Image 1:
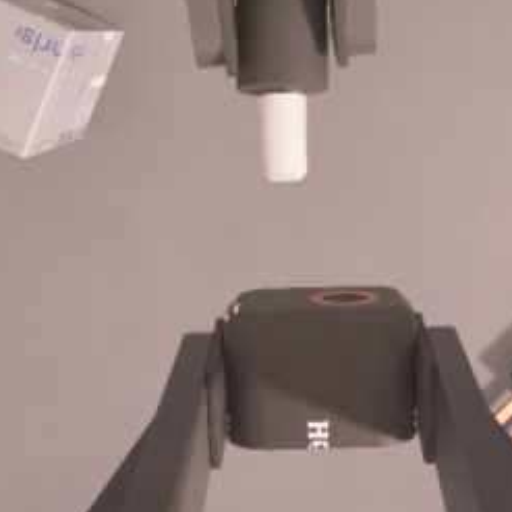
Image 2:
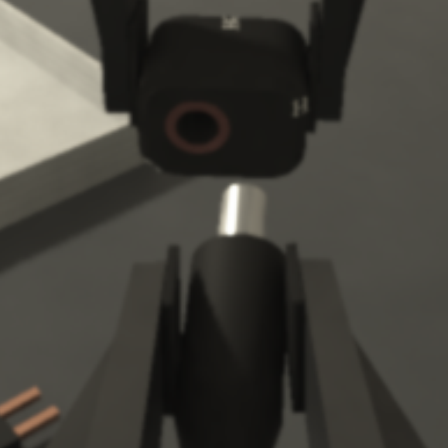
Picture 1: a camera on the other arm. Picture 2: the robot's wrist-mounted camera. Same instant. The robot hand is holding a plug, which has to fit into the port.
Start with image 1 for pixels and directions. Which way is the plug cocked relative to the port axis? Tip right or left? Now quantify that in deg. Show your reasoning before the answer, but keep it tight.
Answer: Tip at [283, 179]
20 mm back along its center line: [282, 17]
If it were straight, that would be at [279, 14]
The difference has a component of 1.7 px right
At about 8.2 px/mm, that's 1.7 / 8.2 = 0.2 mm
Its tail end leans asin(0.2 / 20) = 1° that way, so its tip points left
=> 1° left
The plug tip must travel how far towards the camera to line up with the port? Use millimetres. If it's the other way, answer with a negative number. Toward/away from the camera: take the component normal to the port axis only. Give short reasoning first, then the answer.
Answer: Image 1: tip at [283, 179], port at [344, 298]
Image 2: tip at [245, 194], port at [197, 127]
Let g be the gap along the axis, d the offset away from image 1's camera, and s the offset to the right in image 1
s ≈ -7.1 mm
In image 1 it looks 14.4 mm out along the axis: 0.98 g + 0.19 d + 0.01 s = 14.4
In image 2 it looks 7.4 mm out along the axis: 0.6 g + 0.79 d + 0.09 s = 7.4
Solving: g = 15.0 mm, d = -1.2 mm
=> -1.2
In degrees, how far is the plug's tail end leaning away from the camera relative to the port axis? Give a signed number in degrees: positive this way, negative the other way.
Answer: 7
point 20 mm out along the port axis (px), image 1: [341, 135]
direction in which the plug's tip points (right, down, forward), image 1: [0.01, 1.00, -0.08]
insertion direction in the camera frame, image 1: [0.02, 1.00, 0.05]
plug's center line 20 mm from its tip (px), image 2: [234, 329]
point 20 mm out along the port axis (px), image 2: [184, 227]
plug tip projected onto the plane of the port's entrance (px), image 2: [250, 122]
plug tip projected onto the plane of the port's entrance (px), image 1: [287, 301]
